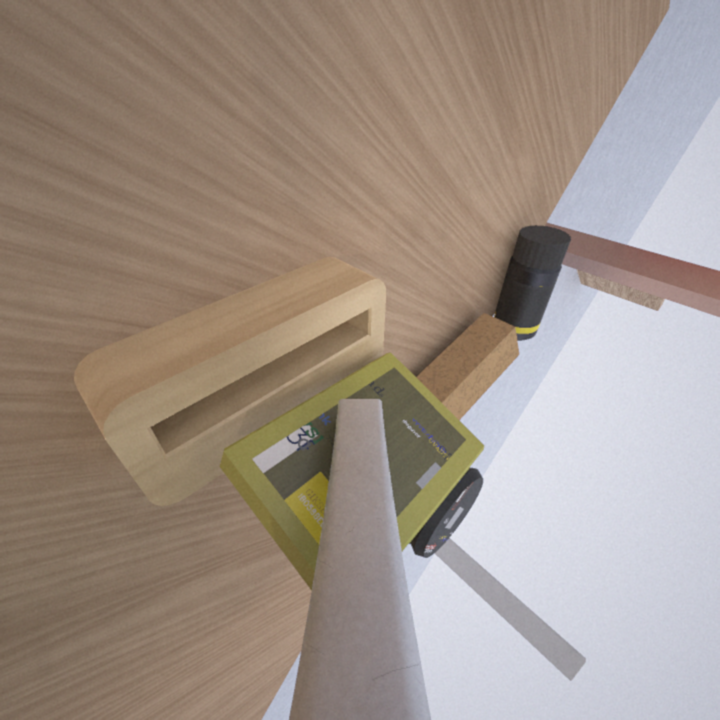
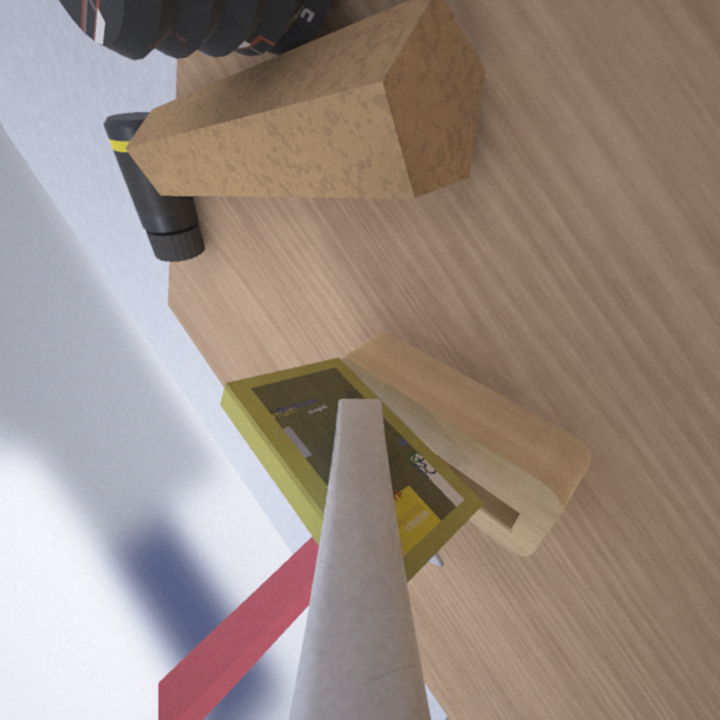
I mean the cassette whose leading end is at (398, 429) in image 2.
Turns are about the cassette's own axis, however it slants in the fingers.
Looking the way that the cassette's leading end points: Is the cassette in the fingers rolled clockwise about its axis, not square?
Yes

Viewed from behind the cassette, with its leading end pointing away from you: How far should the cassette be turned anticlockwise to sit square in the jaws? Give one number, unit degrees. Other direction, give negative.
10
